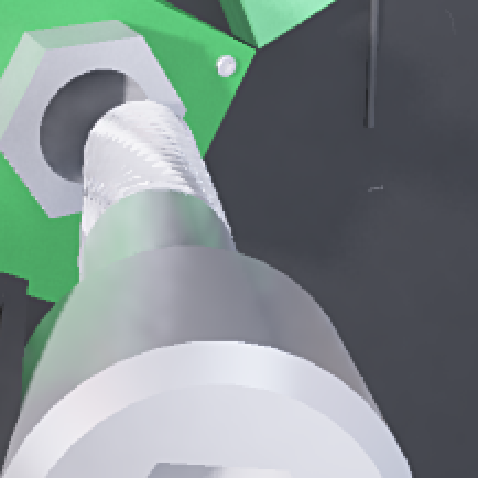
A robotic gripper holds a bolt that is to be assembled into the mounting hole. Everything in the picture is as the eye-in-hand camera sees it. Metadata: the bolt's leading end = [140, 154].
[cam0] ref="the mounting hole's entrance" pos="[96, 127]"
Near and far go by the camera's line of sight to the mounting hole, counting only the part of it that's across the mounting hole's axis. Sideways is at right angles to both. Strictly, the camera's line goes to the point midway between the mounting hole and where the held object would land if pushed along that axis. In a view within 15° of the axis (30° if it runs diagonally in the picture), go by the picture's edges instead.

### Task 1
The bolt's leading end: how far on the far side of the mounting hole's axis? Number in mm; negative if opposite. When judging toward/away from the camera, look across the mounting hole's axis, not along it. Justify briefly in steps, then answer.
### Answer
Tip at [140, 154], mounting hole at [96, 127]
Gap along the axis ≈ 7.2 mm
Pushed straight in, it lands at [123, 139]
Its miss has a component of 28.5 px further from the camera
Scale that way ≈ 4.74 px/mm
Offset = 28.5 / 4.74 = 6.0 mm
So: 6.0

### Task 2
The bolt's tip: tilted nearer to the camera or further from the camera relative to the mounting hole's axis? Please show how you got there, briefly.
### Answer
Tip at [140, 154]
50 mm back along its center line: [159, 269]
If it were straight, that would be at [301, 302]
The difference has a component of 107.2 px nearer to the camera
At about 6.11 px/mm, that's 107.2 / 6.11 = 17.5 mm
Its back end leans asin(17.5 / 50) = 20° that way, so its tip points further from the camera
So: Further

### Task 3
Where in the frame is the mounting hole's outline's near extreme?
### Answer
[57, 90]

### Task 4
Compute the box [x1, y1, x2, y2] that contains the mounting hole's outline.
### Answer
[39, 69, 150, 183]

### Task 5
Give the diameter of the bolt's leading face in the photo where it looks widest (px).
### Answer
104

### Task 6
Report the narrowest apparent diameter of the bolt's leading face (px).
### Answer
101
